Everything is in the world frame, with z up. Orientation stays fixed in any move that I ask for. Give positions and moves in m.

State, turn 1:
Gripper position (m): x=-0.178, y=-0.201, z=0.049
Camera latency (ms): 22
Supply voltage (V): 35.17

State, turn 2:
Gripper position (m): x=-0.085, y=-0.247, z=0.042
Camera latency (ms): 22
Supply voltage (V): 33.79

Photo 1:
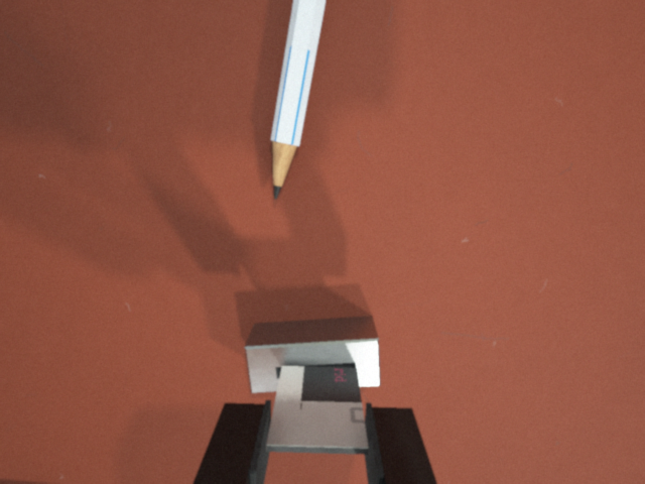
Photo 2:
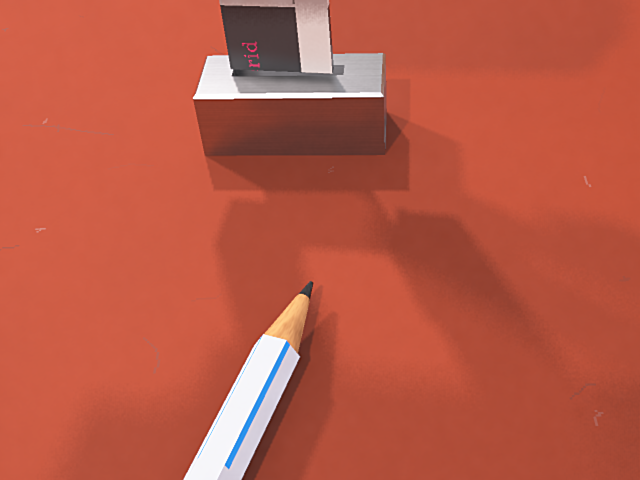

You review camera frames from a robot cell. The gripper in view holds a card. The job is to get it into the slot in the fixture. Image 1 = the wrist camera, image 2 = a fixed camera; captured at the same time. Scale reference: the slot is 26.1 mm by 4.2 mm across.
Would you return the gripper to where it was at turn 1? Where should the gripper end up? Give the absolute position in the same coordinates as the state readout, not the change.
x=-0.178, y=-0.201, z=0.049

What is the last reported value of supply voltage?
33.79 V

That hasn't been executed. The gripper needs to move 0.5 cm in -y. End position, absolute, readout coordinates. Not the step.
x=-0.085, y=-0.252, z=0.042
